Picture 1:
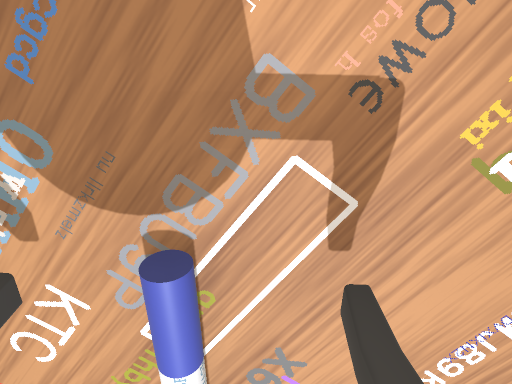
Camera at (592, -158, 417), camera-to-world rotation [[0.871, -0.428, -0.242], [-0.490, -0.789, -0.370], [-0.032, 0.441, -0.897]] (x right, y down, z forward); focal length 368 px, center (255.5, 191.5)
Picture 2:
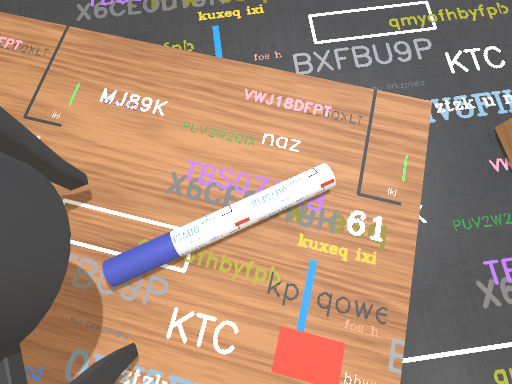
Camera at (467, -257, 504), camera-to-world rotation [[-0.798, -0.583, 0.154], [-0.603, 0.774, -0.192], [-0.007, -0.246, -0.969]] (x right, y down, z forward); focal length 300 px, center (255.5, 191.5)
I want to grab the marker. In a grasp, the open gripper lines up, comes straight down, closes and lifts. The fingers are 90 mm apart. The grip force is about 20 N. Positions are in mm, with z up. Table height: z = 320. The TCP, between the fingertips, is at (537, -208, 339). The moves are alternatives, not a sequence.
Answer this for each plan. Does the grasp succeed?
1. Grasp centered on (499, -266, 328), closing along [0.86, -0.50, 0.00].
Yes.
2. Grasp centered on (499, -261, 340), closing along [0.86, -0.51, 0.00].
No.
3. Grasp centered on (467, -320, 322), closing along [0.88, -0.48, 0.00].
Yes.
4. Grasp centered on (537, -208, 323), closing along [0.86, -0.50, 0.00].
Yes.
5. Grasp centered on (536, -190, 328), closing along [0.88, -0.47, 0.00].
No.
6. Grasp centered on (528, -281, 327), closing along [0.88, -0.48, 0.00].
Yes.
